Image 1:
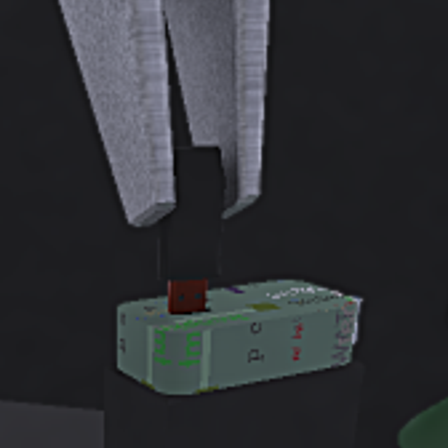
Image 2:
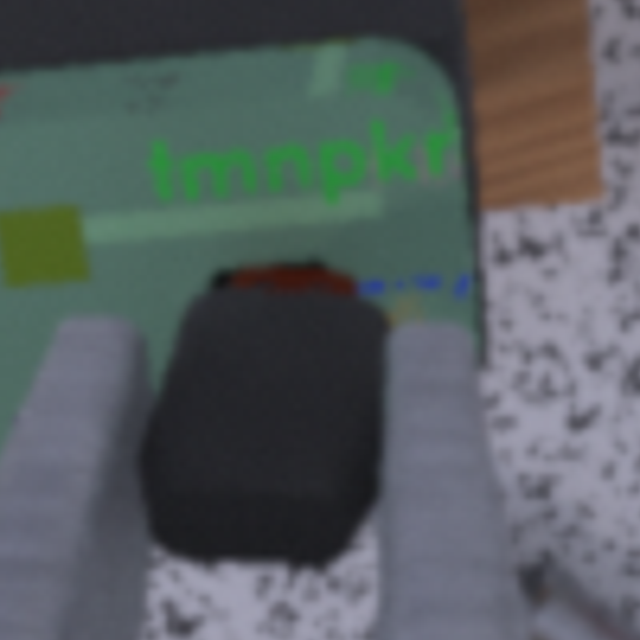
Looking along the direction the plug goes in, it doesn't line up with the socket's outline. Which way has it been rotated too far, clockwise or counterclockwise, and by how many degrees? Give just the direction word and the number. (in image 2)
clockwise 9
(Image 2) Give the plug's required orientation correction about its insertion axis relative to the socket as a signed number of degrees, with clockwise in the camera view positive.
-9°
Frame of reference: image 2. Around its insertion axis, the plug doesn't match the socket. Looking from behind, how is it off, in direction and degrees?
Clockwise by 9°
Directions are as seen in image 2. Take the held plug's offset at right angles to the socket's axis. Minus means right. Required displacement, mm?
1.6 mm
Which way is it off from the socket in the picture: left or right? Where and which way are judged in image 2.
Right
